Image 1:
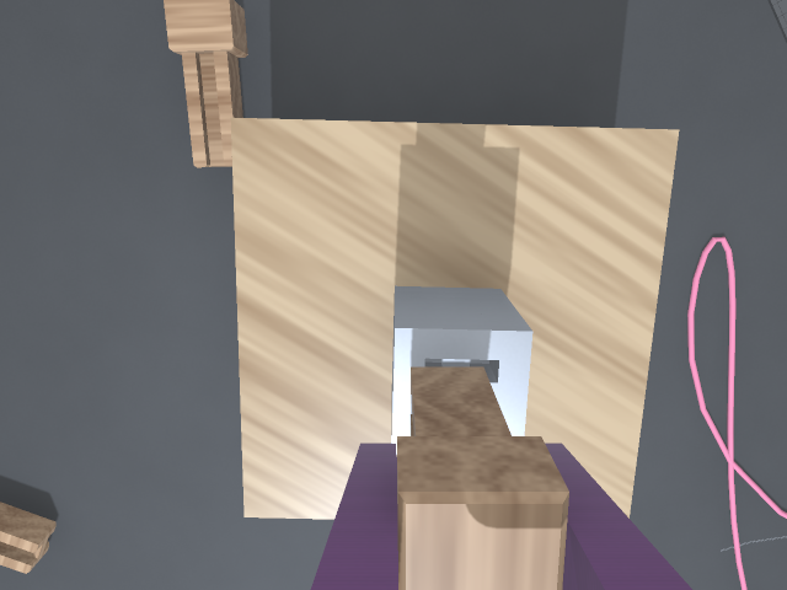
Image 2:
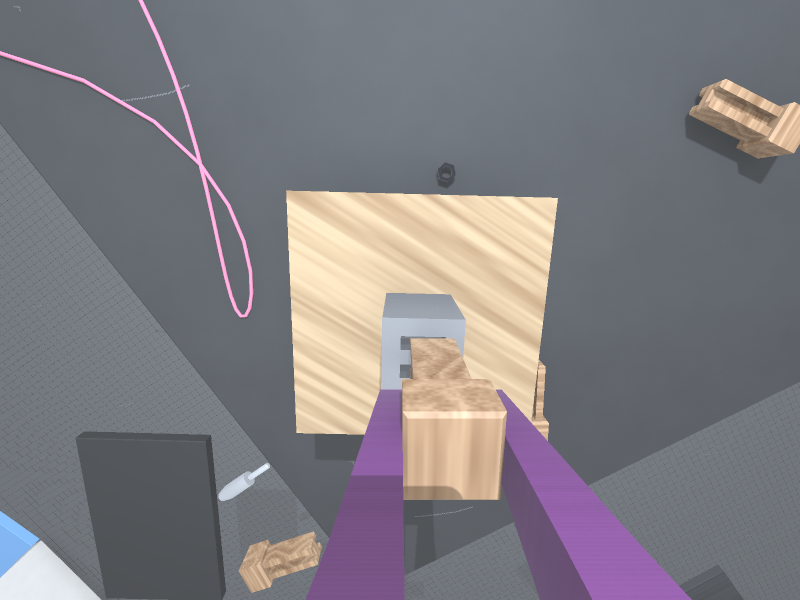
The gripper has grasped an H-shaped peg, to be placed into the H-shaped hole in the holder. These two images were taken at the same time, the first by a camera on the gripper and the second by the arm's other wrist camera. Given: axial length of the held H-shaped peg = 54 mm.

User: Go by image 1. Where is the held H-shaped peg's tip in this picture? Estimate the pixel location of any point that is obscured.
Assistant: [446, 399]
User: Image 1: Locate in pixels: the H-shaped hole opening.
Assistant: [460, 394]
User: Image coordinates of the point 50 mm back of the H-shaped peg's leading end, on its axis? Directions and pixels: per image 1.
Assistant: [477, 550]
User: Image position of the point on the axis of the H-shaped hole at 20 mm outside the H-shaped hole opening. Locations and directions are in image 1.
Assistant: [472, 437]
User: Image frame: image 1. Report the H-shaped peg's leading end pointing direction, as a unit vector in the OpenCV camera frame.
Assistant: [0.00, -0.23, 0.97]
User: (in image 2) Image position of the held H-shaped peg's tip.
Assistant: [431, 358]
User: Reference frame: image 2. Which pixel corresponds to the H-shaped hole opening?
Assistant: [422, 357]
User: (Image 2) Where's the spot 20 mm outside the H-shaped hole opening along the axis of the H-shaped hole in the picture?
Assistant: [426, 383]
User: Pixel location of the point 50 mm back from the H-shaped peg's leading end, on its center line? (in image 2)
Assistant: [451, 447]
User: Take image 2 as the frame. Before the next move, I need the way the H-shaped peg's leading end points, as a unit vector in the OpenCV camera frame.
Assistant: [0.00, -0.23, 0.97]
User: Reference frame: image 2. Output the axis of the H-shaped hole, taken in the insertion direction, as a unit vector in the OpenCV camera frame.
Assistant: [0.00, -0.23, 0.97]
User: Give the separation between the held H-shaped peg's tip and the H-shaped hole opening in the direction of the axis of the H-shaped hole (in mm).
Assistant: 1.8 mm
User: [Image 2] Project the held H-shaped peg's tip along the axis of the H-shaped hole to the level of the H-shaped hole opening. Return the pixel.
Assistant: [431, 356]
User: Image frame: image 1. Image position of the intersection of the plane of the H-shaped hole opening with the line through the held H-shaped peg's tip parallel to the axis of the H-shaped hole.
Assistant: [445, 396]
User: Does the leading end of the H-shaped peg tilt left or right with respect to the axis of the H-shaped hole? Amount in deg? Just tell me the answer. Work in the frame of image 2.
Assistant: 0°
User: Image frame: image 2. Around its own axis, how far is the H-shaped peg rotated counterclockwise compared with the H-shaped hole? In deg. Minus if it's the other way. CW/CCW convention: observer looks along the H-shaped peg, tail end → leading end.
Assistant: 1
